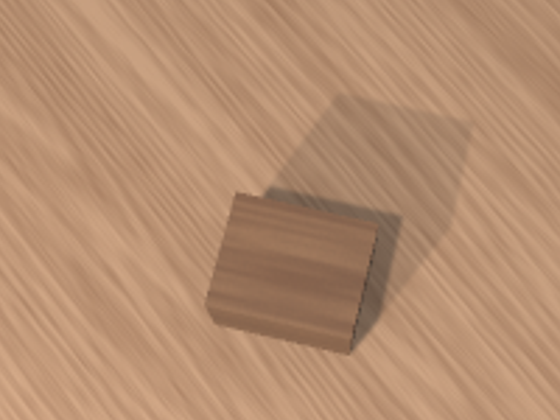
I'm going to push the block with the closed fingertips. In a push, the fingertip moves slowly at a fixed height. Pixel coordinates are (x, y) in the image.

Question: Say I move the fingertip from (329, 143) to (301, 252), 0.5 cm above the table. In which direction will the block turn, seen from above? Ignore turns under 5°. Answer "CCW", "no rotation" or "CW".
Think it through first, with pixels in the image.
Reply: In the image, it goes mostly down.
The center of mass is at (294, 275). Projected to the push's height, it's at (294, 280).
The push's line passes through the center of mass.
Pushing down, through the center of mass, slides it with almost no turn.
Answer: no rotation
